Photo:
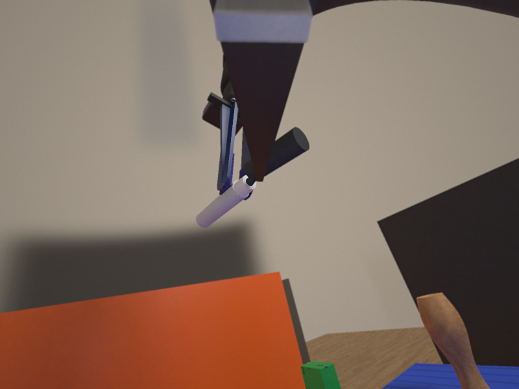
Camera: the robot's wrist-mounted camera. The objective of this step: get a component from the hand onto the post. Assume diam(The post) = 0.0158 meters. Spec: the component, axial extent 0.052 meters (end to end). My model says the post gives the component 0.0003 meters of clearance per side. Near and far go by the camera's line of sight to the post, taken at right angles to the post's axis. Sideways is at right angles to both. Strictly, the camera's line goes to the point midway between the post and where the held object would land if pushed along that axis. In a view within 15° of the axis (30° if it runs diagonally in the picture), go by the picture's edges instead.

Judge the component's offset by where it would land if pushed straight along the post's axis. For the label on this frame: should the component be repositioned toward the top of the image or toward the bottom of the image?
Bottom
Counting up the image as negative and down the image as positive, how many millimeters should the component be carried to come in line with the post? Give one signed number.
+5.7 mm
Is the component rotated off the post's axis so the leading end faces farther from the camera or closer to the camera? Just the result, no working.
closer
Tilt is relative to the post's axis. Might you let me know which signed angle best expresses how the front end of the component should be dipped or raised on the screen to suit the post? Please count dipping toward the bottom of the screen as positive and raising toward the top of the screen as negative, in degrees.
+6°
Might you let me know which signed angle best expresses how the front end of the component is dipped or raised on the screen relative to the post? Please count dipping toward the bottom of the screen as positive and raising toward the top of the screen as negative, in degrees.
-6°
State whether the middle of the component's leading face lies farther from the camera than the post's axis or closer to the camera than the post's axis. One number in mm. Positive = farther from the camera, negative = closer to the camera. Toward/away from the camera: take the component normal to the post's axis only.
-2.7
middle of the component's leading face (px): (251, 171)
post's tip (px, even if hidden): (255, 177)
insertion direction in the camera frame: [-0.59, 0.43, 0.68]
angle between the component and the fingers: 43 degrees
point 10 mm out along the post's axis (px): (262, 171)
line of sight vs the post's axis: 49 degrees
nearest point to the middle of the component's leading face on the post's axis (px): (257, 175)
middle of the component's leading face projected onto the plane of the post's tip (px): (249, 173)
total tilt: 8 degrees
